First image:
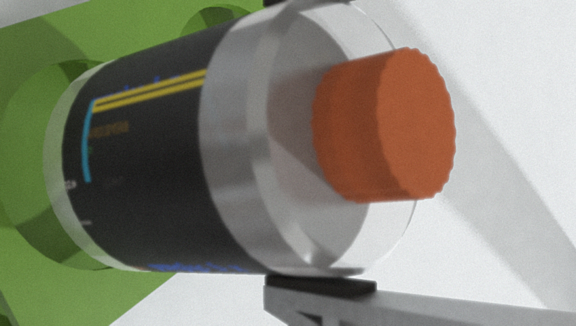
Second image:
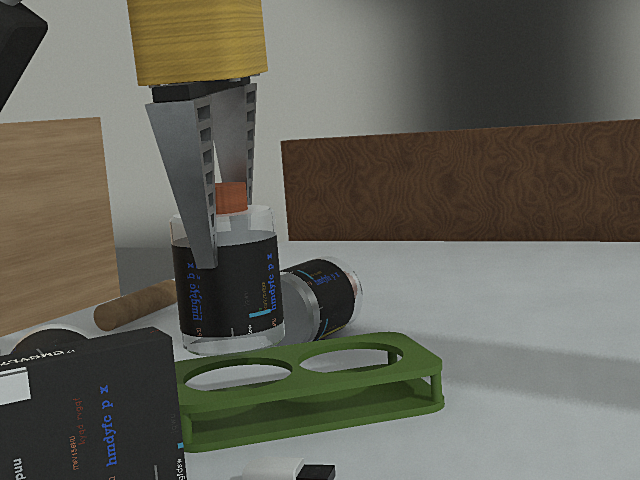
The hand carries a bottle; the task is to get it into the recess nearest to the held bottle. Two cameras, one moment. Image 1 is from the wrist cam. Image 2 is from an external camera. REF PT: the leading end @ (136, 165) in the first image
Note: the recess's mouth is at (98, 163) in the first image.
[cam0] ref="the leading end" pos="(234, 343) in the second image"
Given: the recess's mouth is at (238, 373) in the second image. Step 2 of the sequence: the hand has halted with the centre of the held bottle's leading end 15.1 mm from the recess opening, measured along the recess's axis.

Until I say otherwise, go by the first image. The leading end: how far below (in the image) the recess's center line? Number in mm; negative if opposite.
1.7

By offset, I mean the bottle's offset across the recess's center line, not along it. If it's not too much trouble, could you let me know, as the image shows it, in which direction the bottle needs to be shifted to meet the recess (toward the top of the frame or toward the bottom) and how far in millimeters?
Toward the top of the frame, 1.7 mm

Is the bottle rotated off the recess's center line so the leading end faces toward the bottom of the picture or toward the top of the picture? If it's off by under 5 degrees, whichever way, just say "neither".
neither
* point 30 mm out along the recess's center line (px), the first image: (177, 151)
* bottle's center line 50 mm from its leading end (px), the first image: (305, 140)
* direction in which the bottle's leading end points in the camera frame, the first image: [-0.75, 0.09, 0.66]
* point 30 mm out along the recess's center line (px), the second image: (232, 310)
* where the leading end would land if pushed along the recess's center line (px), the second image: (237, 374)
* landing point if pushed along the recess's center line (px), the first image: (99, 171)

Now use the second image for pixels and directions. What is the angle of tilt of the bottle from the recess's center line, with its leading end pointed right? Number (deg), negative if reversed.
0
